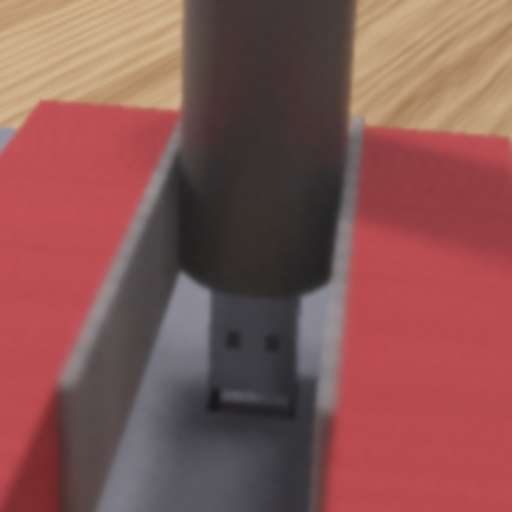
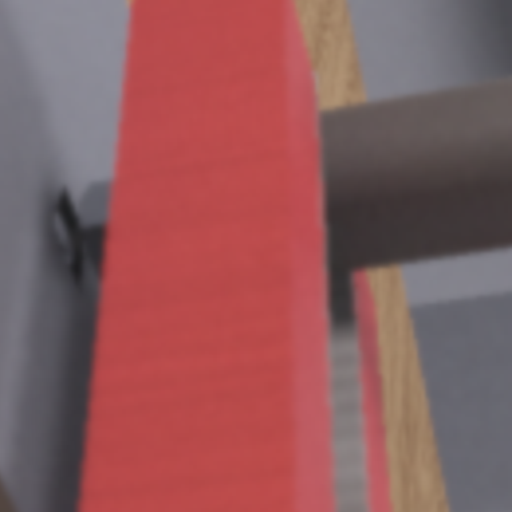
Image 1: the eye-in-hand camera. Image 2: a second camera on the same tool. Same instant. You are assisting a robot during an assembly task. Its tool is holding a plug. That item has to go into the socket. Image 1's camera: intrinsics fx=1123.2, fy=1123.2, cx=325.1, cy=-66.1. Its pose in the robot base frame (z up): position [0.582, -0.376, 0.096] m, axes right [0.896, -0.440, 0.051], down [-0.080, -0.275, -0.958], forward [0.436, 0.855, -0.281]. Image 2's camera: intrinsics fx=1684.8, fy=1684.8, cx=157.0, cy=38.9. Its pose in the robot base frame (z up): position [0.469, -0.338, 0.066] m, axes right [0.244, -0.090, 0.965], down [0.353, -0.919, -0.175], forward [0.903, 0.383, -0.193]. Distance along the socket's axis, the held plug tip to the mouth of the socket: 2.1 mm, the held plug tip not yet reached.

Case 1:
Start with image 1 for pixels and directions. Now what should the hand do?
It's lined up and straight, so slide it straight in.
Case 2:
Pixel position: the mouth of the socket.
(255, 388)
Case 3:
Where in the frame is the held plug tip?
(256, 369)
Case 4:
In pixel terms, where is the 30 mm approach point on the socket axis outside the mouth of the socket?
(266, 100)
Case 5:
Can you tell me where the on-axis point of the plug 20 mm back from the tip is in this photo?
(263, 180)
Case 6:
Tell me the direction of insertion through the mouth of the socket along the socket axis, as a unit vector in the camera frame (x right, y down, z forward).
[-0.05, 0.96, 0.28]
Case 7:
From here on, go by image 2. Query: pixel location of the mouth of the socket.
(70, 233)
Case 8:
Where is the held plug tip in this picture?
(92, 230)
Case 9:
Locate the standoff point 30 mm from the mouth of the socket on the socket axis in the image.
(383, 183)
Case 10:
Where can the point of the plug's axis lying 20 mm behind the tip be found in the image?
(299, 197)
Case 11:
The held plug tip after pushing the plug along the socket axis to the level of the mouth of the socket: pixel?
(70, 233)
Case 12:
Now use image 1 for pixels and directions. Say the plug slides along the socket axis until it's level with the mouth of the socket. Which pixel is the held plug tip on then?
(255, 388)
